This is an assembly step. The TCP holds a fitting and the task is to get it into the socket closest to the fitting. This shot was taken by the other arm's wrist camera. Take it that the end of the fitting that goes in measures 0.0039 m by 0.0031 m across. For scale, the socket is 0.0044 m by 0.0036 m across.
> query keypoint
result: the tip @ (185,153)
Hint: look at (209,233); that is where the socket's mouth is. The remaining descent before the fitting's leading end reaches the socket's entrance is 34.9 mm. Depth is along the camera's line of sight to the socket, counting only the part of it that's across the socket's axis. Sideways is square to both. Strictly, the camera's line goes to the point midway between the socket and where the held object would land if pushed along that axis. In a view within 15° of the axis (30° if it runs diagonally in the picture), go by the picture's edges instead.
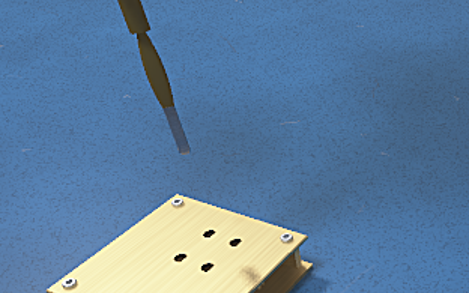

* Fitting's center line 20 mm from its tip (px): (165,98)
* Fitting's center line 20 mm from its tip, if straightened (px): (169,99)
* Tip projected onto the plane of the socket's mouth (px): (209,233)
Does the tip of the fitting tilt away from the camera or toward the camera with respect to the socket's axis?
Toward
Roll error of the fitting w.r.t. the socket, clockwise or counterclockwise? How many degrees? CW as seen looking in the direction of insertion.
Unclear from this view: probably between 62° clockwise and 4° clockwise. A closer look or another angle would help.
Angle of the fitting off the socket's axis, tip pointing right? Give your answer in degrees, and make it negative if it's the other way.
4
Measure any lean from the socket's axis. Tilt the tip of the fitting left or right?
Left
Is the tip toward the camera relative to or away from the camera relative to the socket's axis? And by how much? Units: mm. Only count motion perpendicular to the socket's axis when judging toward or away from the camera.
Away, 0.1 mm
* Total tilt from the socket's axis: 6°
